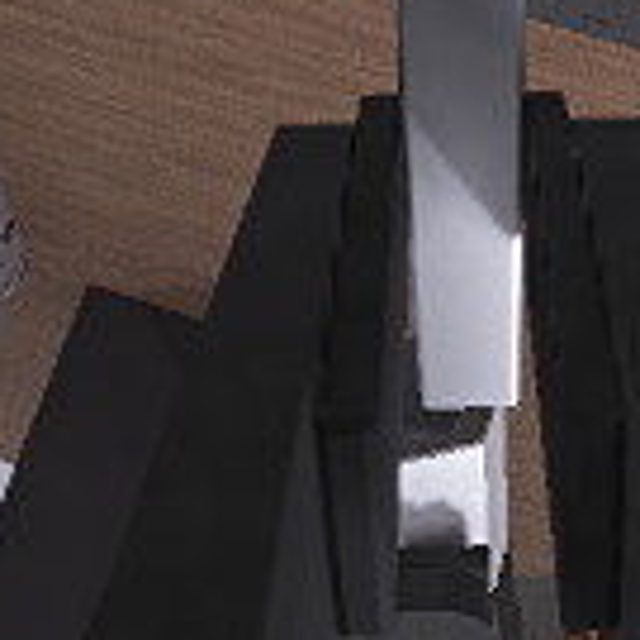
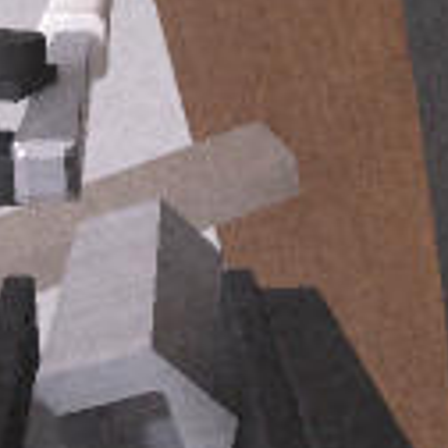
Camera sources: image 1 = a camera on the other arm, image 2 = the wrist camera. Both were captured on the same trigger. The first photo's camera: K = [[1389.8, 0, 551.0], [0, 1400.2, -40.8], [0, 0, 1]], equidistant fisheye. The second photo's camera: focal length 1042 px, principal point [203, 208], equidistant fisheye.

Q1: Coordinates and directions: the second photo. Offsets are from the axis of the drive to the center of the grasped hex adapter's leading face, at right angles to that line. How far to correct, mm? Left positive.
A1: 9.1 mm
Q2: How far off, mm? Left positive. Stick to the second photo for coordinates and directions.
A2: -9.1 mm
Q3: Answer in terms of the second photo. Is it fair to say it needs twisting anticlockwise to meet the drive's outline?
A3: No
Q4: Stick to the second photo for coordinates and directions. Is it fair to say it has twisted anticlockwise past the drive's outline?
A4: Yes
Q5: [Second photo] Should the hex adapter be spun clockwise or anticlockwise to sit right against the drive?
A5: clockwise
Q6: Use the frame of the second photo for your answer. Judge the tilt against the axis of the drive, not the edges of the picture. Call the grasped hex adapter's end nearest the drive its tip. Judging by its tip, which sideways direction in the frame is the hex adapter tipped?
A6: Right
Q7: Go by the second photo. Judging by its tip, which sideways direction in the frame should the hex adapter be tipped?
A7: Left
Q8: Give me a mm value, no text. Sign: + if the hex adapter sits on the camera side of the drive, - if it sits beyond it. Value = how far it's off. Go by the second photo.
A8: -3.0
